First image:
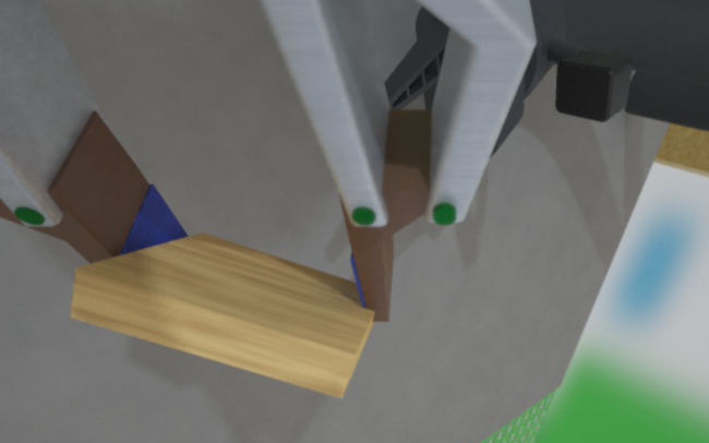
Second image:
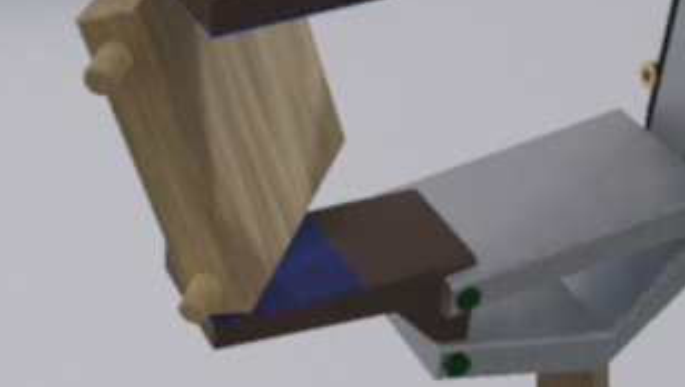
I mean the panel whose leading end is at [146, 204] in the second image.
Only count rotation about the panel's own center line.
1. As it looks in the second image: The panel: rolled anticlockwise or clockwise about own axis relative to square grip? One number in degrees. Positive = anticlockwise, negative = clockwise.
+19

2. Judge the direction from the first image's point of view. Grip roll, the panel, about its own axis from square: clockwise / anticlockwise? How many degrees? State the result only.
clockwise, 19 deg
